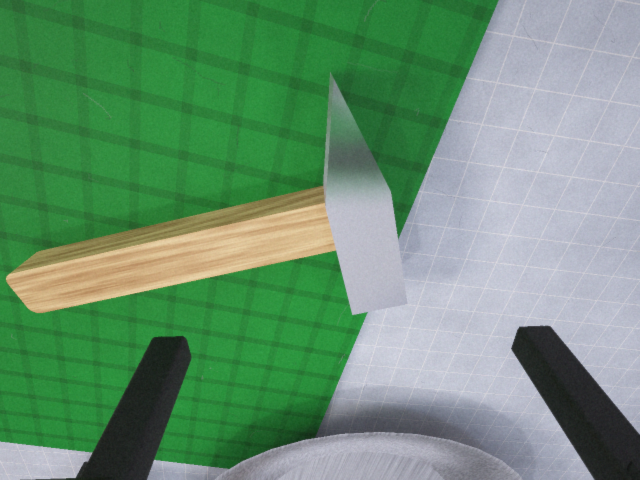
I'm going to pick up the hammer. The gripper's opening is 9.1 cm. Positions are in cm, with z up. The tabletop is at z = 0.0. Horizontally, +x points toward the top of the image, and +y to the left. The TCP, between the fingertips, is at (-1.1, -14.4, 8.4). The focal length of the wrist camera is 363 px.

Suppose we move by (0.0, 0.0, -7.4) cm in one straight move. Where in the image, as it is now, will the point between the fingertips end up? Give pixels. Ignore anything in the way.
(336, 222)

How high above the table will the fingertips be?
1.0 cm

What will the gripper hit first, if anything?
The hammer
